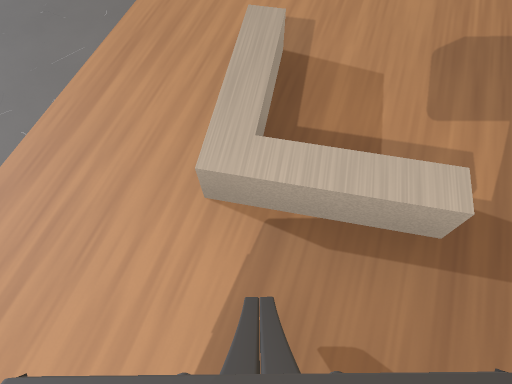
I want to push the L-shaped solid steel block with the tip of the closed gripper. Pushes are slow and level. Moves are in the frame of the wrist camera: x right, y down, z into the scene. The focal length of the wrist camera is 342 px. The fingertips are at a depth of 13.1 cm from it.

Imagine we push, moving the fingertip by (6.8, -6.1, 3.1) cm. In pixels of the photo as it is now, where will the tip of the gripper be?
(402, 151)

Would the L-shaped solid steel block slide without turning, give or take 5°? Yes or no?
No
